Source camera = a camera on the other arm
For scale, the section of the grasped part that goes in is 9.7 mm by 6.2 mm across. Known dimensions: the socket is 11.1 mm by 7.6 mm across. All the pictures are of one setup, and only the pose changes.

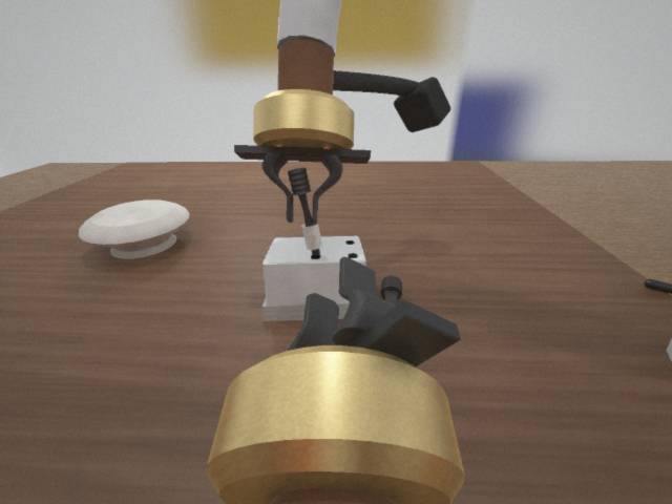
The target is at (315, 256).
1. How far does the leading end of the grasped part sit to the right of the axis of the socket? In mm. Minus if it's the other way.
+0.6

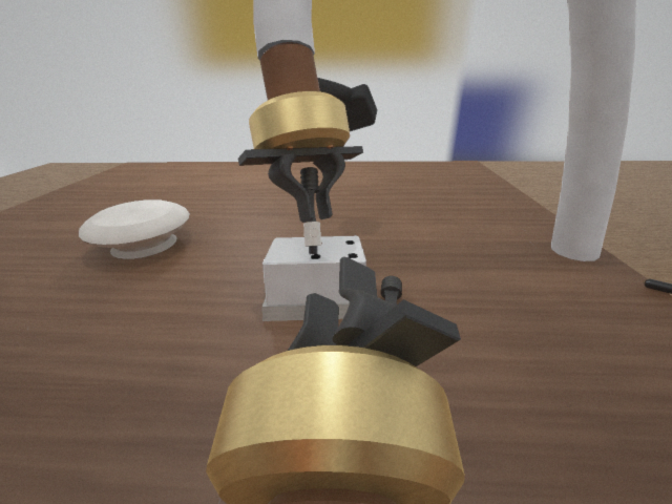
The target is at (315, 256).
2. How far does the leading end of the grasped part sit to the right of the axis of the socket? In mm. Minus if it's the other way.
-1.7

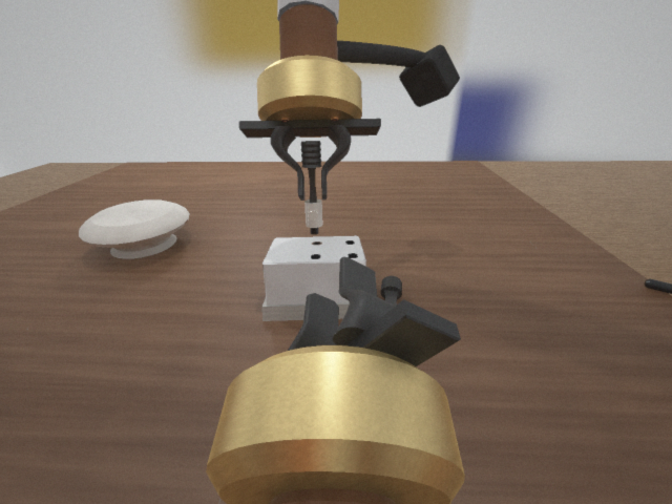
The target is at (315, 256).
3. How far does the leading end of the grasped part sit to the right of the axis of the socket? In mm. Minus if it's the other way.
0.0

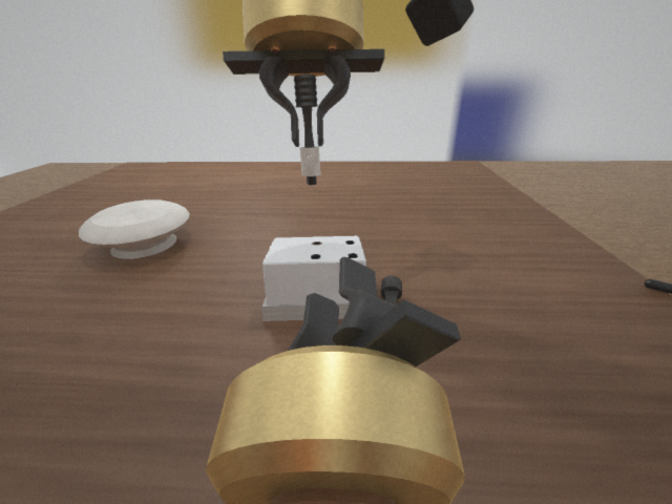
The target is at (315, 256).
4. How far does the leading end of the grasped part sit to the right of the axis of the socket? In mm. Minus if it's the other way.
-0.5

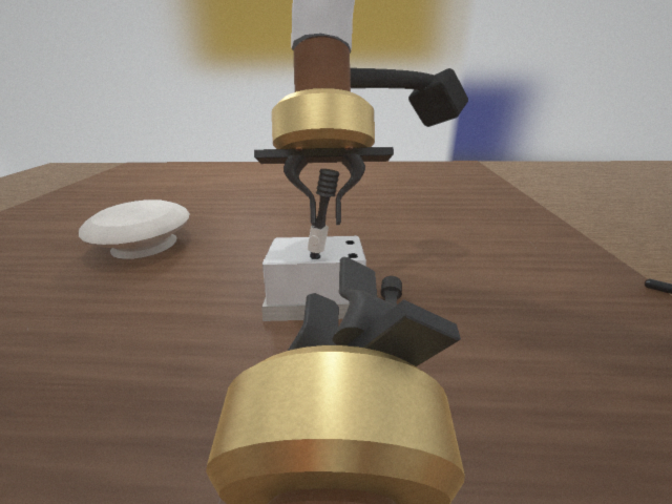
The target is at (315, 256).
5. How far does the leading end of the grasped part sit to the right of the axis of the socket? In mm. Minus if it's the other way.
-0.9

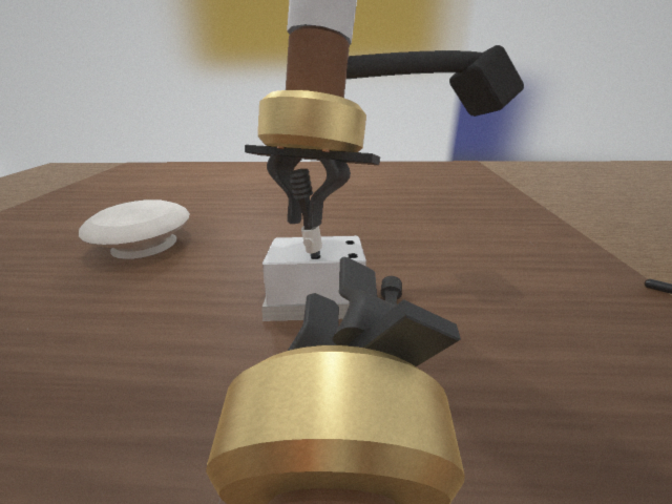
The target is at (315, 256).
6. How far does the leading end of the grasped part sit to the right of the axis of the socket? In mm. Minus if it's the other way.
0.0

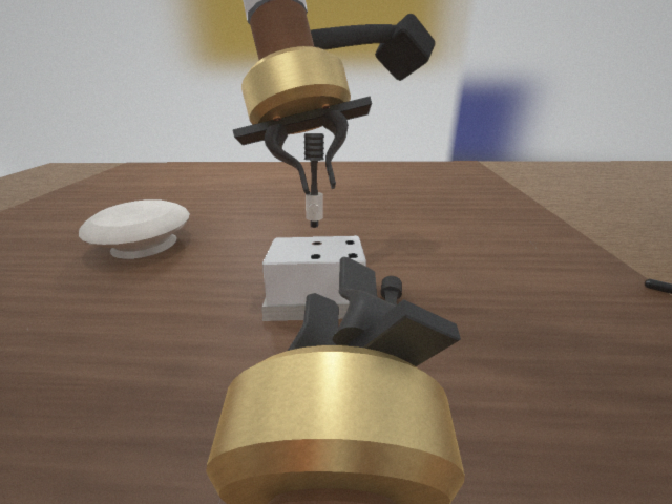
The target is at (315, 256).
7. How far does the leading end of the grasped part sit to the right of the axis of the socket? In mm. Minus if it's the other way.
0.0

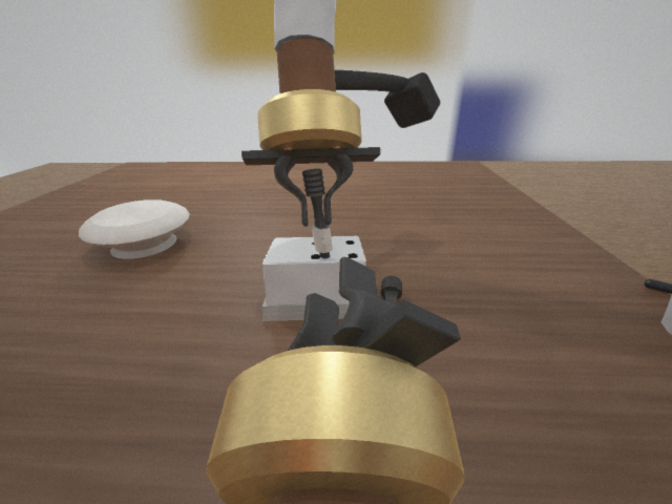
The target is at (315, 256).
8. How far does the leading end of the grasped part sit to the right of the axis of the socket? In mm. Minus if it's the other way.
+7.2
